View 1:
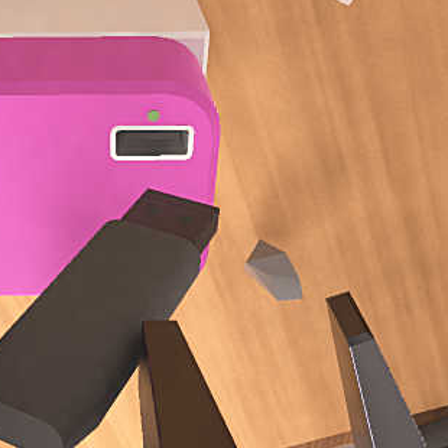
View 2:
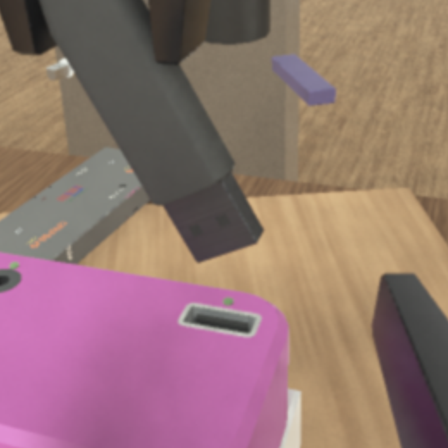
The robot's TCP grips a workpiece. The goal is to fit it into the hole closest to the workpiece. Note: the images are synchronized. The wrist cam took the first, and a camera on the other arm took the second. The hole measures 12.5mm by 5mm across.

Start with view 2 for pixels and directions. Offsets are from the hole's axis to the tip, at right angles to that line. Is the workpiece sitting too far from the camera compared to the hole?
No

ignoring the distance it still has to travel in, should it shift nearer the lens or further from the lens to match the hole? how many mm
further from the lens, 3 mm

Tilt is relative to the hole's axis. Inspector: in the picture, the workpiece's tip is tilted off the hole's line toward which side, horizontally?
Right

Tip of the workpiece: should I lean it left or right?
Left.

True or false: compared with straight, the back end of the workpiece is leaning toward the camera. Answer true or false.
false

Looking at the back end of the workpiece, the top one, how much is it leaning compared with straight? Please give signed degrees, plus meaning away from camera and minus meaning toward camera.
+10°

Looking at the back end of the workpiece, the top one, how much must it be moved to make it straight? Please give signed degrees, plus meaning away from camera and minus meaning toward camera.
-10°

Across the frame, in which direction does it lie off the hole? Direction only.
right

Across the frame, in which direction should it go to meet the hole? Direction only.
left

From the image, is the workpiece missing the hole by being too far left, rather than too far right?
No
